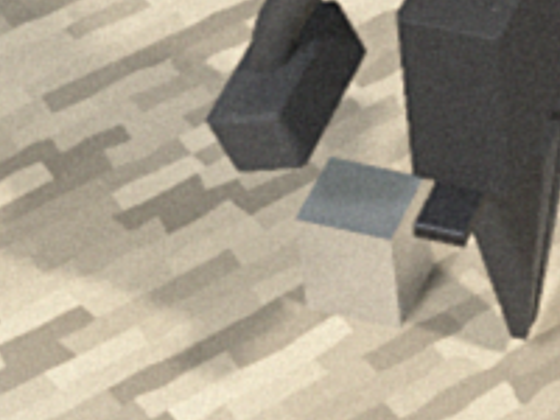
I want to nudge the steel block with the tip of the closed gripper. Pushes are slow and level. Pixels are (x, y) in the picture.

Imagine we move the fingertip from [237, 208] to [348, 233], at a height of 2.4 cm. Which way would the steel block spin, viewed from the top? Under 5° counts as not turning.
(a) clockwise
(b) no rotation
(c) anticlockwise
b
